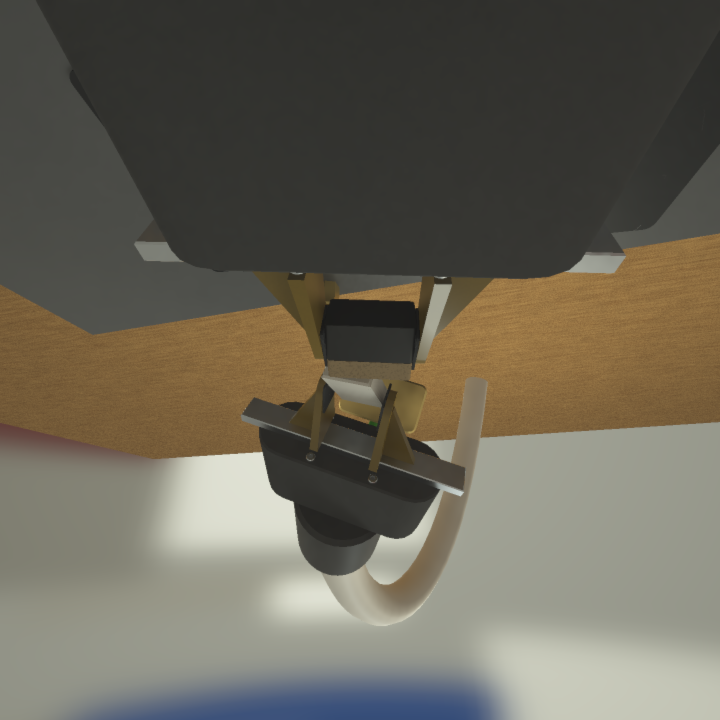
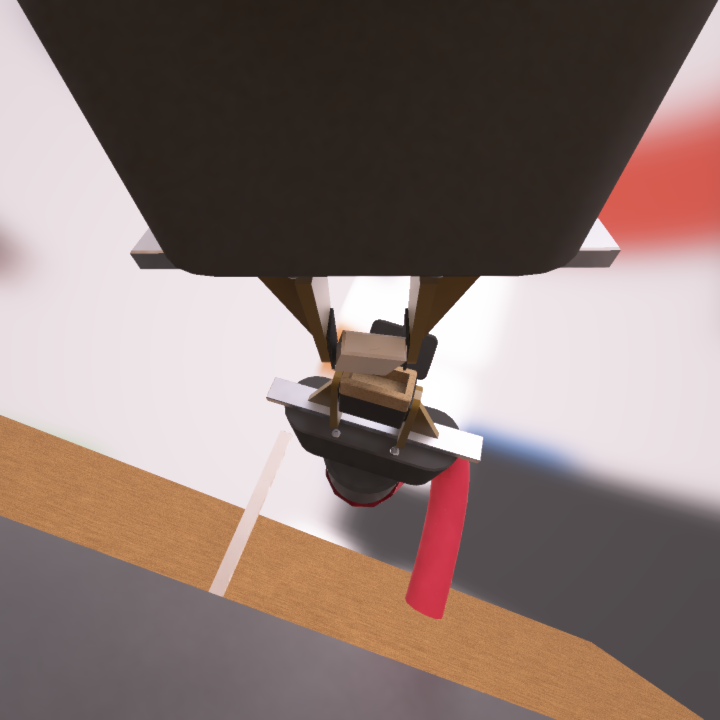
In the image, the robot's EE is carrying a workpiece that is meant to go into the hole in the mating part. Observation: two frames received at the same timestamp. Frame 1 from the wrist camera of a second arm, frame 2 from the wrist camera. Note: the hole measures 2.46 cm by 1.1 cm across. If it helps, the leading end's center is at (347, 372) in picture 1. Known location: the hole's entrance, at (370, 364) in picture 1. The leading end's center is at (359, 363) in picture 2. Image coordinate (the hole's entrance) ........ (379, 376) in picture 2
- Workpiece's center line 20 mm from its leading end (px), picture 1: (359, 388)
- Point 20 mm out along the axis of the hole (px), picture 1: (369, 399)
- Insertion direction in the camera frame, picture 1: [-0.01, -0.76, -0.65]
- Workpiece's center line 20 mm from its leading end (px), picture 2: (368, 353)
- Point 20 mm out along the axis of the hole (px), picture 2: (386, 344)
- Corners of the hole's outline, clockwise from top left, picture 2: (355, 359), (409, 374), (405, 394), (348, 378)
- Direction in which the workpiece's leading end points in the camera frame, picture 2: [-0.16, 0.20, 0.97]
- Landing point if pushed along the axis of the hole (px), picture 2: (358, 371)
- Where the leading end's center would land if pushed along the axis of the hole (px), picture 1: (347, 361)
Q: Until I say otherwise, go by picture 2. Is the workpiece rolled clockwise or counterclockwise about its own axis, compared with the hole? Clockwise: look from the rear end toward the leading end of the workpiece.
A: Counterclockwise
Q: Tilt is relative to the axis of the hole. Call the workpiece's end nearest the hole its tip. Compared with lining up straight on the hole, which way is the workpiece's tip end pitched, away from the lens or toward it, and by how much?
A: Away from the lens, 26°
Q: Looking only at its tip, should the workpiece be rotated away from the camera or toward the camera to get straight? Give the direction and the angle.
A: Toward the camera, 26°
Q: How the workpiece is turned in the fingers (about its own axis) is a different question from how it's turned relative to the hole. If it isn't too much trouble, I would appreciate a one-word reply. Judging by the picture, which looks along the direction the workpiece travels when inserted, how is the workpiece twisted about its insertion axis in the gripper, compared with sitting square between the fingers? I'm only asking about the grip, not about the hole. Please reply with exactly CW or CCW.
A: CW
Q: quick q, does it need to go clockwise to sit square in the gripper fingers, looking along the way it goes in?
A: no
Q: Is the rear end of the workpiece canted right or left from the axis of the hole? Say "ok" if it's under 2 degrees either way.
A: Right
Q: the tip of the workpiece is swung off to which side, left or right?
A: left
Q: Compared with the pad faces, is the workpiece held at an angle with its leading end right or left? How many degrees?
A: 12 degrees left
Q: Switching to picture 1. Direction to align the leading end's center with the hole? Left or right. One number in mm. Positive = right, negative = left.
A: +9.0
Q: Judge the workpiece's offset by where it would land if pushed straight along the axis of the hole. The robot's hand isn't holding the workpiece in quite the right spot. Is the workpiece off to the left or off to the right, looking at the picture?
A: It's off to the left.
